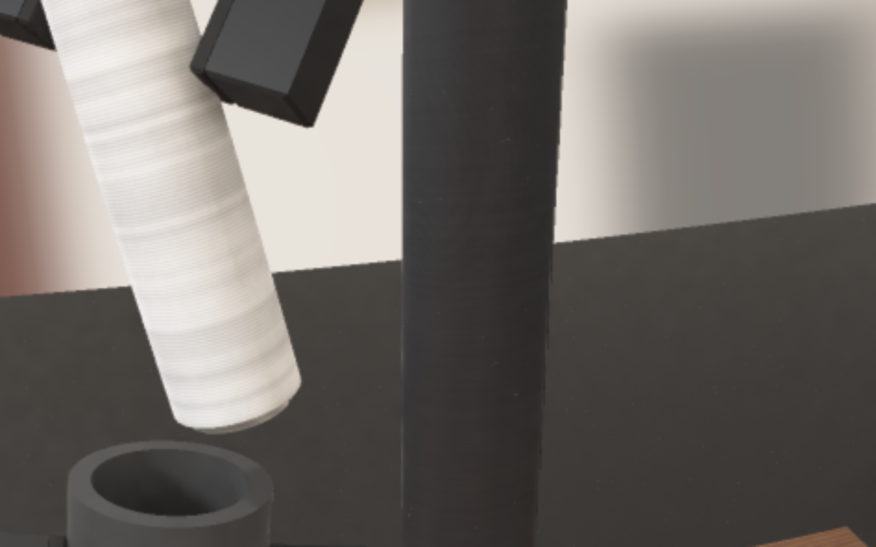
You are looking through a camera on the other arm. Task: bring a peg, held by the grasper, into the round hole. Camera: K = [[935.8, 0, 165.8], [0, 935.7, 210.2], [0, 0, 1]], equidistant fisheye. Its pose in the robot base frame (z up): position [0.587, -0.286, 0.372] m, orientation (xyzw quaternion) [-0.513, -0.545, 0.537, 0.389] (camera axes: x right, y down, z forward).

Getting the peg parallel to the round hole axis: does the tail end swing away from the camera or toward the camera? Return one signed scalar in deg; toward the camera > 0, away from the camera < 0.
-3.1

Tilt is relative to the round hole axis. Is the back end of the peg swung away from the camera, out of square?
No

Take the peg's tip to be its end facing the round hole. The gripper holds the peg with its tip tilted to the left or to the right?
The tip is tilted to the right.

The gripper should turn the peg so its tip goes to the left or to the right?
So the tip goes to the left.

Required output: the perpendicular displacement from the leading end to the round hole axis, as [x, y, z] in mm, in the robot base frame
[8.5, -8.3, 1.4]

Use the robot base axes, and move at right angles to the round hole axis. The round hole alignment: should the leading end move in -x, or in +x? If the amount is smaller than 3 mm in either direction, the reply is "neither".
+x

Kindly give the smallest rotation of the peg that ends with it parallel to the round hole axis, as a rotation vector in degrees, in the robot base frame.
[-18, -5, 1]

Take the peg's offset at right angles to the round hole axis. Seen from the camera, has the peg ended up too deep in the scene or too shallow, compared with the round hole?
Too deep

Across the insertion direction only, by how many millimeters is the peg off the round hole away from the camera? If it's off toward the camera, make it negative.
+7.5 mm
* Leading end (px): [240, 408]
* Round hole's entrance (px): [170, 480]
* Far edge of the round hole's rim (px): [174, 449]
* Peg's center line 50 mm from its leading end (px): [136, 67]
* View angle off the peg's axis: 67.1°
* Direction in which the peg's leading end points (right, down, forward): [0.29, 0.94, 0.17]

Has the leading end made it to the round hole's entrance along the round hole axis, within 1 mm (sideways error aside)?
No
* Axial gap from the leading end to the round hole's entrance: 8.4 mm
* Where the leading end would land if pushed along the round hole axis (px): [237, 461]
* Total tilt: 19.0°
